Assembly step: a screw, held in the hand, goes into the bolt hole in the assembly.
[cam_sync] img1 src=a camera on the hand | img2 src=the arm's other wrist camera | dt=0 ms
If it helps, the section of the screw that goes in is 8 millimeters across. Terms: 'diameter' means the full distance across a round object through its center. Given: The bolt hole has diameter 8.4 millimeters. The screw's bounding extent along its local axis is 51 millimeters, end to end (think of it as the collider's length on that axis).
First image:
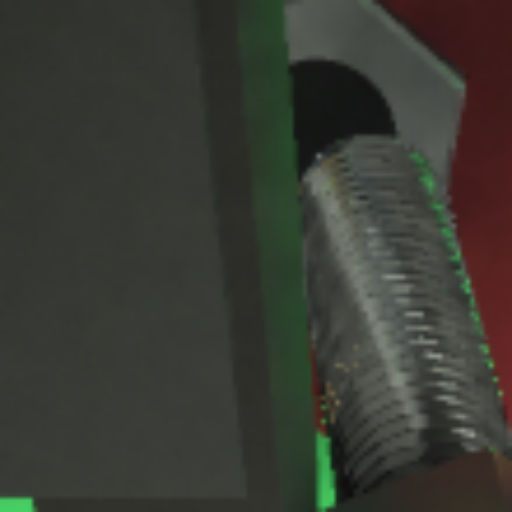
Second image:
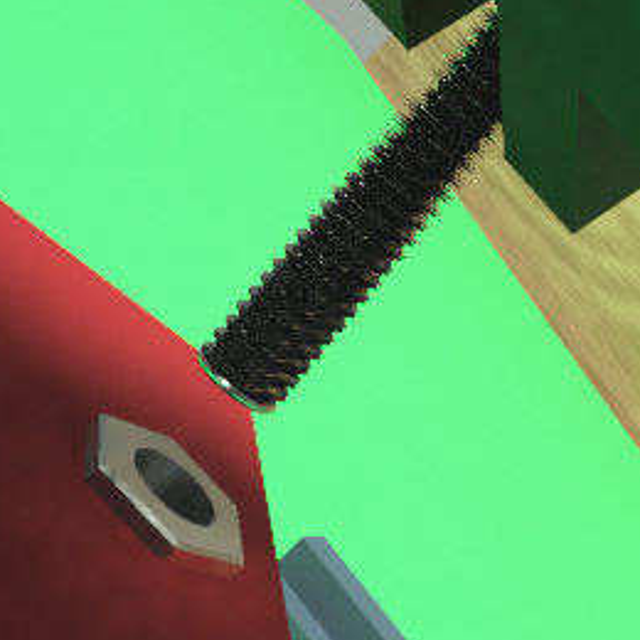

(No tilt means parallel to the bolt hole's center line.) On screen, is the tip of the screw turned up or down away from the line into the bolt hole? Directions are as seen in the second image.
down
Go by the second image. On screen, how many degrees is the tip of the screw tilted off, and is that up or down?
5.3°, down
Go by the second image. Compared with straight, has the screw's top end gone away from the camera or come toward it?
Away
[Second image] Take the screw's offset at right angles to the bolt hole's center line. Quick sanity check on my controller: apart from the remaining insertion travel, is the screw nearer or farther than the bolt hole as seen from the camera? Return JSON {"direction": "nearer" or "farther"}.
{"direction": "farther"}
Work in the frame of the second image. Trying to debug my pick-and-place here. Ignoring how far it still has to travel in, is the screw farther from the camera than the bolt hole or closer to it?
Farther
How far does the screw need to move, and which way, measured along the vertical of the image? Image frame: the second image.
2.5 mm toward the bottom
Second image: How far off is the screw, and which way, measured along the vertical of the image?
2.5 mm toward the top
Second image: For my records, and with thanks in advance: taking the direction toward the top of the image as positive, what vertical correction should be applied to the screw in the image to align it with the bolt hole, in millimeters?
-2.5 mm
